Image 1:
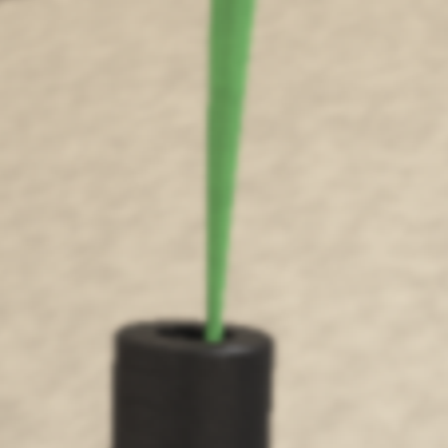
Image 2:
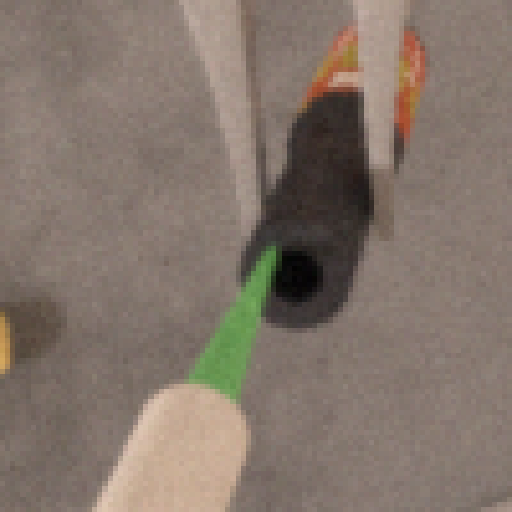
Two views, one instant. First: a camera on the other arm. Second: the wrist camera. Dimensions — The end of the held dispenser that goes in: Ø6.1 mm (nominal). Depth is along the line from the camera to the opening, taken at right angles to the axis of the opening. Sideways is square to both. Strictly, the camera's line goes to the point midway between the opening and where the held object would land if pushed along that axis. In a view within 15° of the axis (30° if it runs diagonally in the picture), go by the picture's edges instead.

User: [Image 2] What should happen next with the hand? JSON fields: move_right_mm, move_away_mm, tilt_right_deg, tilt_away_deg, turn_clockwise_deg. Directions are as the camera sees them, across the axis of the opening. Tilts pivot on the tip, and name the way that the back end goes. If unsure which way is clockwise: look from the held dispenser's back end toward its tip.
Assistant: {"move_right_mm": 3.6, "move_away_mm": 1.9, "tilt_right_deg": 0, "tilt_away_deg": 0, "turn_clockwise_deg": 0}
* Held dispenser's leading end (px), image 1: (212, 340)
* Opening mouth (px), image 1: (194, 333)
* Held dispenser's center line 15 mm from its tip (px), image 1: (222, 154)
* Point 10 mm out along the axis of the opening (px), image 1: (200, 213)
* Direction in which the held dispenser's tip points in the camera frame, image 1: [-0.08, 0.99, 0.14]
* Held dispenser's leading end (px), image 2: (272, 251)
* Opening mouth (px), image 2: (294, 276)
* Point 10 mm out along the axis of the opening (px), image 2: (284, 304)
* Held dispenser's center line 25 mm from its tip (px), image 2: (241, 323)
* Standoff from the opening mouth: 0.02 cm
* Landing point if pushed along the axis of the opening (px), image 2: (272, 251)
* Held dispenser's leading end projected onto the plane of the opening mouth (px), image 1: (212, 342)
